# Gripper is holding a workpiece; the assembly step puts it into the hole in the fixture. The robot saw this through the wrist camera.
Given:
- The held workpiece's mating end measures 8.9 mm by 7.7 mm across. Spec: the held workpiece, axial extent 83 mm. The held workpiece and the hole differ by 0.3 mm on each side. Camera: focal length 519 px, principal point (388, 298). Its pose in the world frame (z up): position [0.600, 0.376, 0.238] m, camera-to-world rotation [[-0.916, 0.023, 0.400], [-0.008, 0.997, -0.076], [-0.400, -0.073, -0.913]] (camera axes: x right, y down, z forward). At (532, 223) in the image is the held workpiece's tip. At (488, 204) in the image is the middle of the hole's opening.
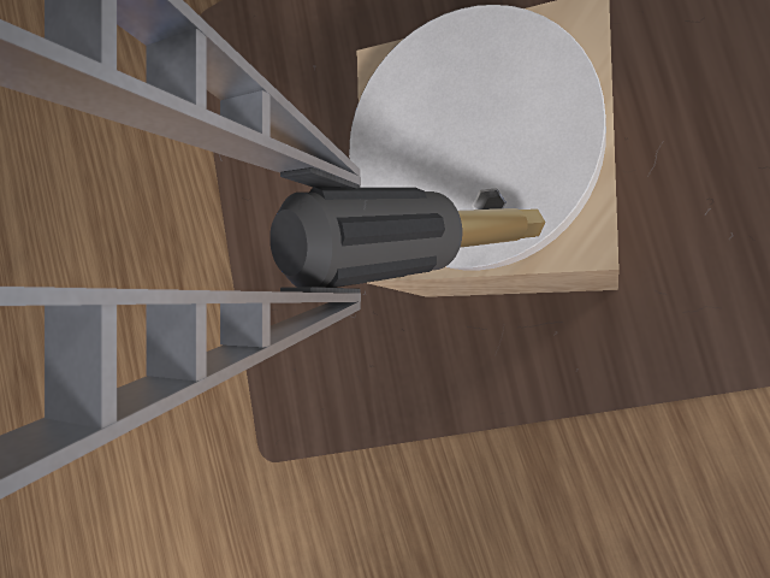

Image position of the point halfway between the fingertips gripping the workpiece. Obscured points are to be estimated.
(346, 240)
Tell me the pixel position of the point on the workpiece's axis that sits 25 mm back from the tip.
(480, 227)
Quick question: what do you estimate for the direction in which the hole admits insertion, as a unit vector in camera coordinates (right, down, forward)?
[0.40, 0.00, 0.92]
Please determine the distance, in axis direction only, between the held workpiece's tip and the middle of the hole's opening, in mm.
7.6
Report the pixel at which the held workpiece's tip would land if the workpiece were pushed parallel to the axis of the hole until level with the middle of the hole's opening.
(536, 226)
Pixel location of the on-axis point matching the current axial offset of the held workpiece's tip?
(483, 199)
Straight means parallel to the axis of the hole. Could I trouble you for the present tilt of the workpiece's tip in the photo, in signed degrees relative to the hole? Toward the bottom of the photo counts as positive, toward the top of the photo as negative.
-8°
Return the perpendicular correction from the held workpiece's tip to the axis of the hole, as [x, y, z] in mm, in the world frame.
[14.1, -8.1, 0.6]
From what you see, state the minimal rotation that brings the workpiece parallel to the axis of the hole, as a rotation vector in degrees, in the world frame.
[8, -23, 2]
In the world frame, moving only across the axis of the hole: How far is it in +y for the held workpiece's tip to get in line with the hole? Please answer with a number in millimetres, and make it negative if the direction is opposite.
-8.1
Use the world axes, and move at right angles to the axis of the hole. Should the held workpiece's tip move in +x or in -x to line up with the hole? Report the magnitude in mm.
14.1 mm +x
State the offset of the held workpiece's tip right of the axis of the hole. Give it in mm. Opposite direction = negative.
14.3
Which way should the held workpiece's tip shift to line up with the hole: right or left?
Left
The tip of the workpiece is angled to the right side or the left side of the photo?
It is angled to the right side.
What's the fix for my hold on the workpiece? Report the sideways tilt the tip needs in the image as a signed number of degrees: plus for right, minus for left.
-22°
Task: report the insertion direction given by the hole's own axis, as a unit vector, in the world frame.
[0.00, -0.07, -1.00]
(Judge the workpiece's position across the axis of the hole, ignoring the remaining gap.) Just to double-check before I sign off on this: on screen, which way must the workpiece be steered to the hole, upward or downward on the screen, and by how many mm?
Upward, 7.8 mm
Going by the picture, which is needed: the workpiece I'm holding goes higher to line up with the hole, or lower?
higher
